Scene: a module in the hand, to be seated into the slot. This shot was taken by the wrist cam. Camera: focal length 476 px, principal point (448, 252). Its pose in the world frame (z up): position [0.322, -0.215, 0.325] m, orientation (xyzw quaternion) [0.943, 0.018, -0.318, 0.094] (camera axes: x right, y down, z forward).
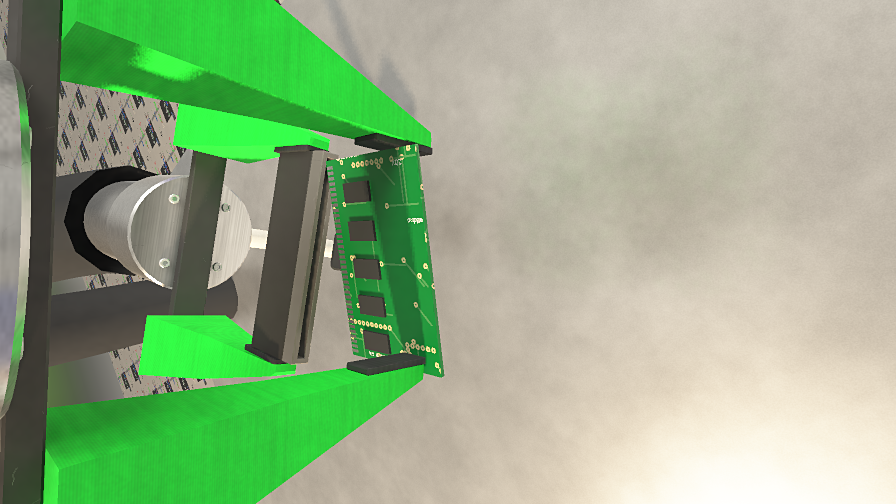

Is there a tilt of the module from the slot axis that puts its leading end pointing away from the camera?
Yes

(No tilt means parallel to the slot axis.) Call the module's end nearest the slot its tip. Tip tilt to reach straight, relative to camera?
2° toward the camera.

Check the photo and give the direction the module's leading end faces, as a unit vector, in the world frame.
[-0.99, -0.09, -0.08]

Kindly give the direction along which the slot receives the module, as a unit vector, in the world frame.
[-1.00, 0.00, -0.08]

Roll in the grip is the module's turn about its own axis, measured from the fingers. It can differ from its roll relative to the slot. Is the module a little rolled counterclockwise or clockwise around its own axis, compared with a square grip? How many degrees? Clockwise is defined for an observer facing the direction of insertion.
Counterclockwise, 12 deg

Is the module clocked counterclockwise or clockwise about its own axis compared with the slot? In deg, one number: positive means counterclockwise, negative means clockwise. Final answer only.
+16

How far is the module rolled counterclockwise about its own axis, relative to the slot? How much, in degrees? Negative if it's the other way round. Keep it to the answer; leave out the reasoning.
+16

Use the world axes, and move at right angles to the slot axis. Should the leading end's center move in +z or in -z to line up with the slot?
+z

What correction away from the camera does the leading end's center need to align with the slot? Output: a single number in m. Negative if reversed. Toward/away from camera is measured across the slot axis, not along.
-0.0078

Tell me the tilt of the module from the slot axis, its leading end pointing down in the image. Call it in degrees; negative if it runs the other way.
+5

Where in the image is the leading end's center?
(341, 260)

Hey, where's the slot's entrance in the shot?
(316, 258)

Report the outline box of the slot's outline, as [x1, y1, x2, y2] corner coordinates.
[297, 158, 333, 357]

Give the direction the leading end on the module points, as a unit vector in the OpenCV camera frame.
[-0.74, -0.02, 0.67]

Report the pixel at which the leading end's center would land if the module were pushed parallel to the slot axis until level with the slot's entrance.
(333, 258)

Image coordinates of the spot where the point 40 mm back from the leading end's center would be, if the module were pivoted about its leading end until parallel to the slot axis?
(412, 274)
